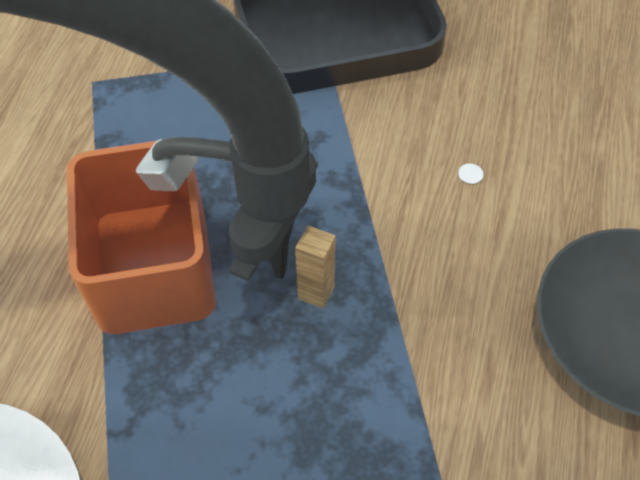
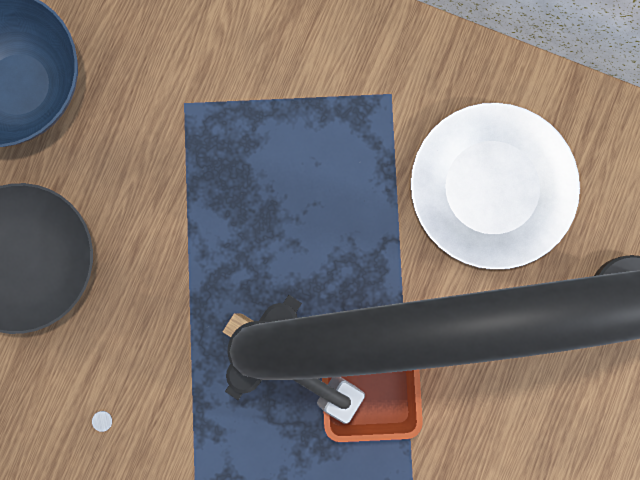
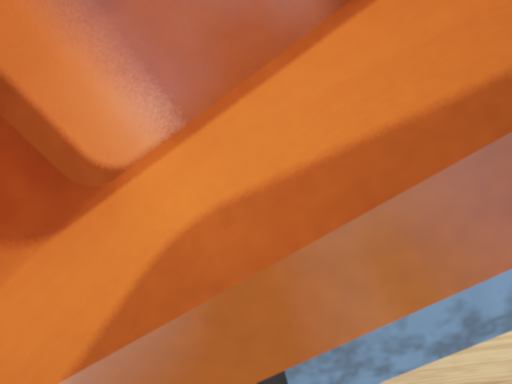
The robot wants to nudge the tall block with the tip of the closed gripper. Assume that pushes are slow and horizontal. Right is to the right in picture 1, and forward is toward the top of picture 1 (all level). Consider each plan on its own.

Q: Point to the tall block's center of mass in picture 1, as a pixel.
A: (315, 268)

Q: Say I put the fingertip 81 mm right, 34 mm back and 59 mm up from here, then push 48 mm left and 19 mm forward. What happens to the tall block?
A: It starts to tip over.

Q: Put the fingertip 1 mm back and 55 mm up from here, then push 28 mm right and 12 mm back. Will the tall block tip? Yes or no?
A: Yes

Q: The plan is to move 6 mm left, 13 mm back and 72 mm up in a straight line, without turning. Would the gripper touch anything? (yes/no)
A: no
